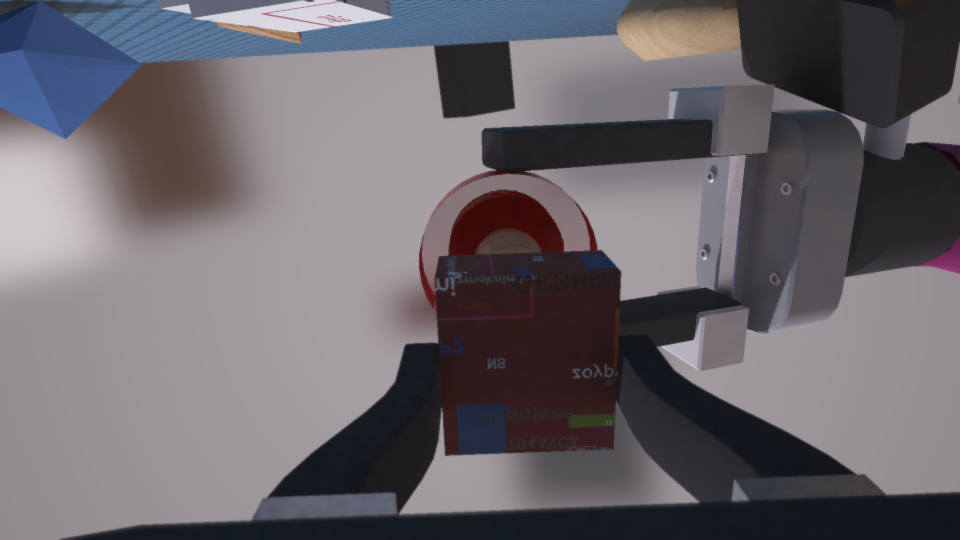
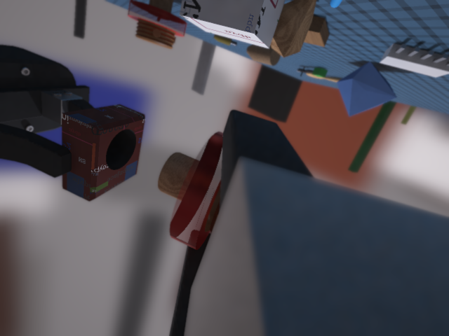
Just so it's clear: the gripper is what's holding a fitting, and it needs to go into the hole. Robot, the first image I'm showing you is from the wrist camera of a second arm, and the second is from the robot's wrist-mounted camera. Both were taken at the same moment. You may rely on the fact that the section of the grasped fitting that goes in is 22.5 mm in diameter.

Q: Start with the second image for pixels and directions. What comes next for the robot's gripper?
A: It's lined up and straight, so slide it straight in.
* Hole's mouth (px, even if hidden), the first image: [522, 316]
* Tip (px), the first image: [512, 281]
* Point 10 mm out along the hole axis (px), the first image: [518, 302]
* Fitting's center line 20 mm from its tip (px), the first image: [508, 262]
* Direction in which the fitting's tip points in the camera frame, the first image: [0.02, 0.29, -0.96]
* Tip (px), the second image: [169, 171]
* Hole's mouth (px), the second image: [122, 149]
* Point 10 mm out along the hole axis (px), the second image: [138, 156]
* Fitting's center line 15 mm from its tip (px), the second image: [195, 182]
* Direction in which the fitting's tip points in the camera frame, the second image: [-0.91, -0.39, 0.13]
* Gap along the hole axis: 28.8 mm
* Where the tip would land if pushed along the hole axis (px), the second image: [122, 150]
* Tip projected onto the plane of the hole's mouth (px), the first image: [521, 317]
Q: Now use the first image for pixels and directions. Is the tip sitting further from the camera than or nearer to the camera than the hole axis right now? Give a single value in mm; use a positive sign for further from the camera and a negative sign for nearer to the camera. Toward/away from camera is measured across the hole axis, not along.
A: 0.4
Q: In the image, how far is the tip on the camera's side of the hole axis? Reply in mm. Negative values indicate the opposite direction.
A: -0.4
